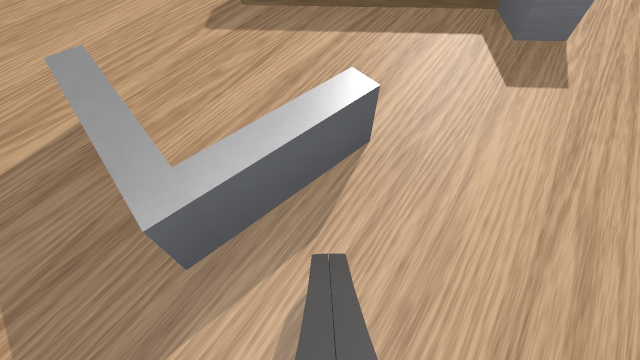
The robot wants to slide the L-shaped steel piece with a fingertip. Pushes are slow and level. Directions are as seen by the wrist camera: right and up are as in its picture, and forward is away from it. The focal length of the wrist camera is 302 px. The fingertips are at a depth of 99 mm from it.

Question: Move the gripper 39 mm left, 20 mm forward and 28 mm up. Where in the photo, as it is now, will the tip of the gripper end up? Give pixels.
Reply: [228, 177]

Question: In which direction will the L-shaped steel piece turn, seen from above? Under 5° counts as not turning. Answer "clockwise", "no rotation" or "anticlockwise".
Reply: no rotation

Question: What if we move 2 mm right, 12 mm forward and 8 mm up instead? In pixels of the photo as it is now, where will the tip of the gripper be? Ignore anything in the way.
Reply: [332, 231]
